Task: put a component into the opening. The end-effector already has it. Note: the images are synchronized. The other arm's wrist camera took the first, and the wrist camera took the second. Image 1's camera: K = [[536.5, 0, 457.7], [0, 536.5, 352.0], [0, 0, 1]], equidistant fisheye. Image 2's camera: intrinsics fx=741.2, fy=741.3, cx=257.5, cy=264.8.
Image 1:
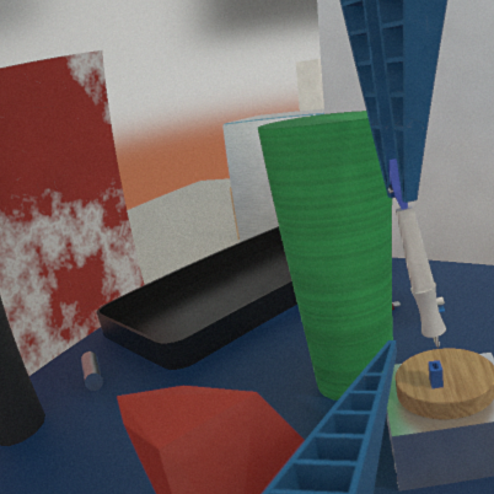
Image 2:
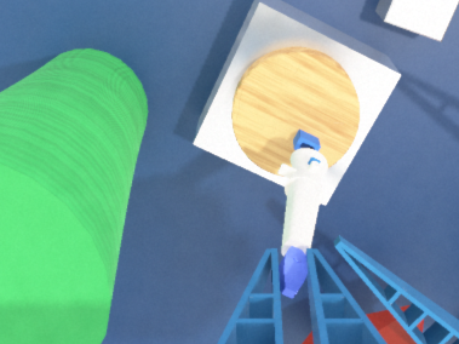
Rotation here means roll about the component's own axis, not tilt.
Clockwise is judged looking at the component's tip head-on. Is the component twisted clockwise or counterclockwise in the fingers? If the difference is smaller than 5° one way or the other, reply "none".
Counterclockwise
